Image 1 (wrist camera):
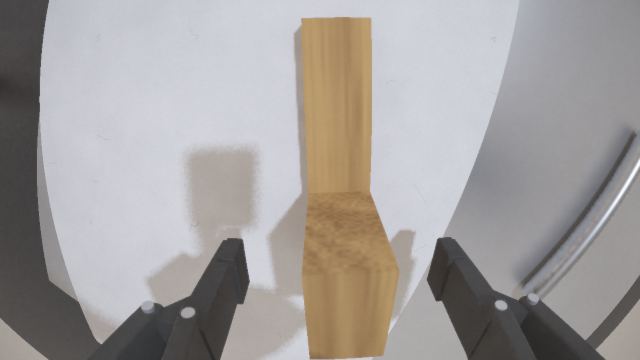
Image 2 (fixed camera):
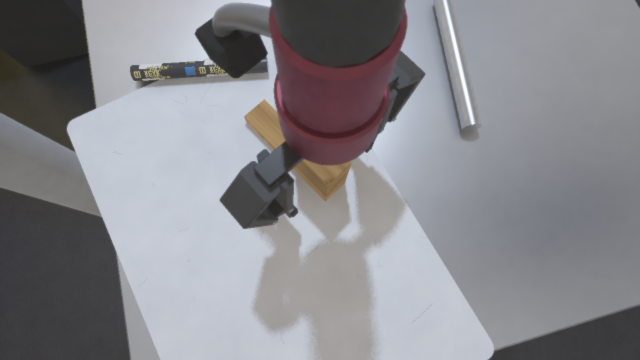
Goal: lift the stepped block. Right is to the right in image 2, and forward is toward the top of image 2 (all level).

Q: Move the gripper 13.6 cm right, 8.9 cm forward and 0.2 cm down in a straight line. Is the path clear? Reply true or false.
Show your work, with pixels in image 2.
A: Path of the gripper's tip: (324, 172) to (460, 87)
Height above the table: 2.9 cm to 2.7 cm
After 3.0 cm, a finger hits the stepped block at (308, 171).
Answer: false
